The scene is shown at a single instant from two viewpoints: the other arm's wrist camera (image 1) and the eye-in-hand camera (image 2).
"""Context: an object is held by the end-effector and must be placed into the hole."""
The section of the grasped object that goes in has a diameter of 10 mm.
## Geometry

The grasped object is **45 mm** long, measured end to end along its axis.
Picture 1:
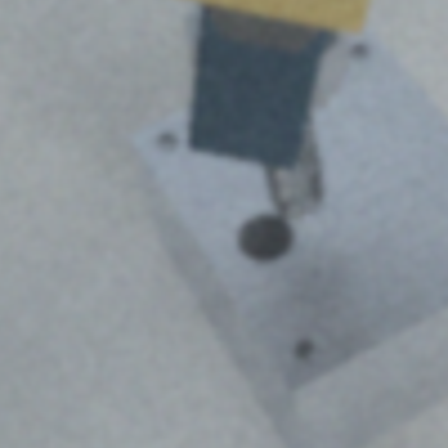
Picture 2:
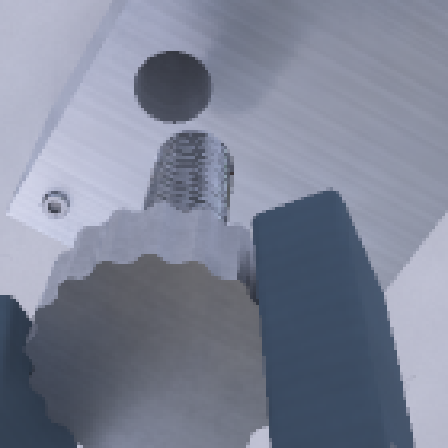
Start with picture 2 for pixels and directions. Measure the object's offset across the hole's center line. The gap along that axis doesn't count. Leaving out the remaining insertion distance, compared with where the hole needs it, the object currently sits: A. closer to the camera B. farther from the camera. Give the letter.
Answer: B

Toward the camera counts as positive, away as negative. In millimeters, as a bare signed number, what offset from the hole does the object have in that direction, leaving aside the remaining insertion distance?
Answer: -5

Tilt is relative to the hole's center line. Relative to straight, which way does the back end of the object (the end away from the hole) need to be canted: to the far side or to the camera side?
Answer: Far side

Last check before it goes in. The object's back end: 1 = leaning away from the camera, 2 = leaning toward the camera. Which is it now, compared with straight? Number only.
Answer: 2

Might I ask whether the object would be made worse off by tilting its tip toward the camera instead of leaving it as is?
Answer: No

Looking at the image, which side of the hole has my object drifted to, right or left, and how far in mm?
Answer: Right, 4 mm

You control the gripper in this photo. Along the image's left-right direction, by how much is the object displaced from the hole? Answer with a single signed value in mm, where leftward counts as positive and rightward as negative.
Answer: -4 mm
